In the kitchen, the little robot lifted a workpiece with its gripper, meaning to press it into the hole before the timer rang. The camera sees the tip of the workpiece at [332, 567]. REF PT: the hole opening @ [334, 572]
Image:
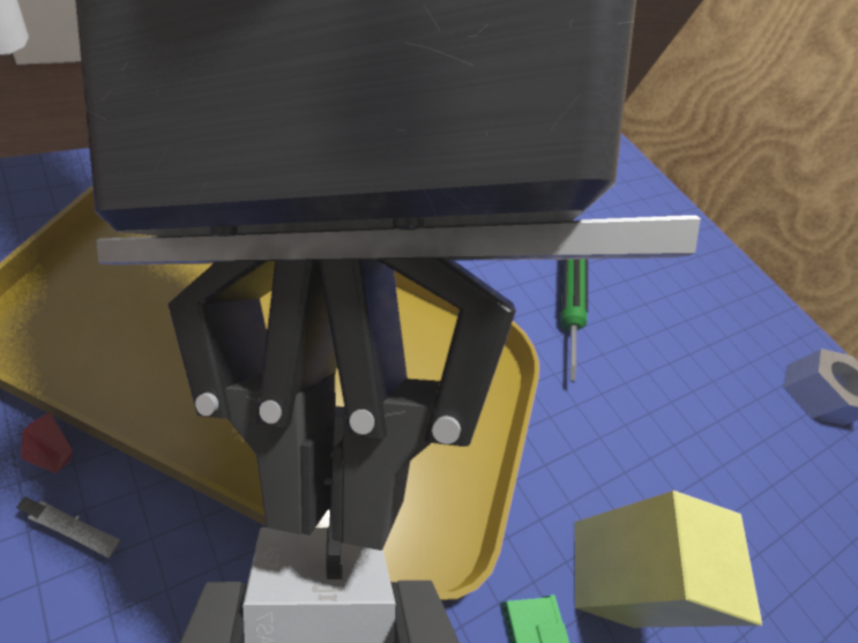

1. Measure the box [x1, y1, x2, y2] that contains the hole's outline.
[326, 565, 342, 579]
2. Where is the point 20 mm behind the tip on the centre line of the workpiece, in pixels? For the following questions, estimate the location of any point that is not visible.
[336, 492]
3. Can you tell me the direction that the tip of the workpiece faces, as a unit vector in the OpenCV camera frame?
[-0.04, 0.96, 0.28]
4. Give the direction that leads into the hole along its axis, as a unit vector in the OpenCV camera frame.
[0.00, 0.98, 0.21]
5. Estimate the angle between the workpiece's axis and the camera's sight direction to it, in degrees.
51
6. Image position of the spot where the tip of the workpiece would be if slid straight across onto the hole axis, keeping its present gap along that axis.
[334, 570]
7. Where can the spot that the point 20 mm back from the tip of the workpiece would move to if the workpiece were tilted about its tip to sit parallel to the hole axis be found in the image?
[332, 489]
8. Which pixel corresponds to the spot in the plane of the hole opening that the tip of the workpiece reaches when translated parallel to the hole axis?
[332, 568]
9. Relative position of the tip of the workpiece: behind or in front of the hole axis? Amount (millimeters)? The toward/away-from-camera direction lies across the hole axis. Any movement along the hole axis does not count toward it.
1.3 mm behind
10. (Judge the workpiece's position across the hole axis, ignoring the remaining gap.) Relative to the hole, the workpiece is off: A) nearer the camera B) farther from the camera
B
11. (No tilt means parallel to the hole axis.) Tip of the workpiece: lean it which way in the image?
Right
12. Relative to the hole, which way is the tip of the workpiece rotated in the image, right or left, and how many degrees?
Left, 3 degrees
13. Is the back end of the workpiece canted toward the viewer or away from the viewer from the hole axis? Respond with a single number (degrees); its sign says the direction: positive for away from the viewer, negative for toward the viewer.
-4
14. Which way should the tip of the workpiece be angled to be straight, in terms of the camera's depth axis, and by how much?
Toward the camera, 4°
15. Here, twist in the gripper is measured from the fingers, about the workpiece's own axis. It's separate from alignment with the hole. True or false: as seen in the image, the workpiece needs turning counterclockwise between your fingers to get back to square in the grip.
False
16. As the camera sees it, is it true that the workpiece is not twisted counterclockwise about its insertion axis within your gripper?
No
